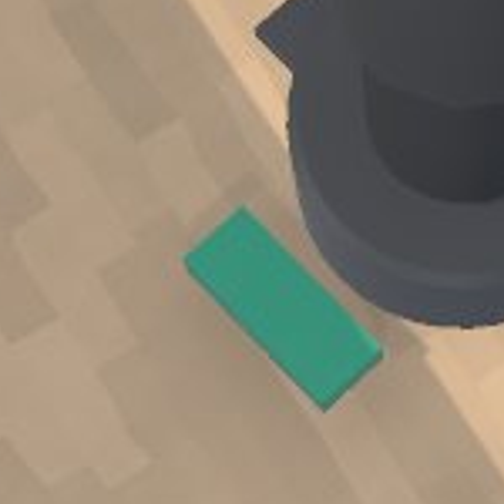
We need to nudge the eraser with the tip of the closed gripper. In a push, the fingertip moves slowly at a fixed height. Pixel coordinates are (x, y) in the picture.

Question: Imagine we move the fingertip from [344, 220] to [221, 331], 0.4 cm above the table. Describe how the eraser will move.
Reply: It slides, and turns counterclockwise by about 45° (seen from above).
